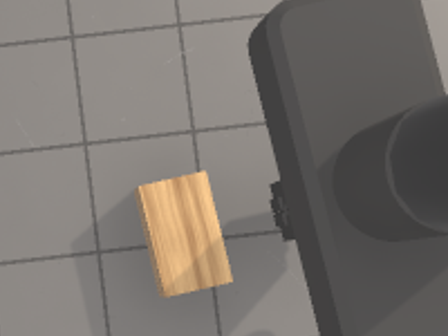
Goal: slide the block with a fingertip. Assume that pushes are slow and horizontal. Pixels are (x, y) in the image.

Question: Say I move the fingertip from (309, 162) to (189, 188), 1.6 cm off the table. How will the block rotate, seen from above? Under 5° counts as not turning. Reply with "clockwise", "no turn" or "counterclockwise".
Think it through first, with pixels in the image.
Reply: In the image, it goes mostly left.
The center of mass is at (182, 234).
The push's line passes above the center of mass.
Pushing left, above the center of mass, turns it counterclockwise.
Answer: counterclockwise
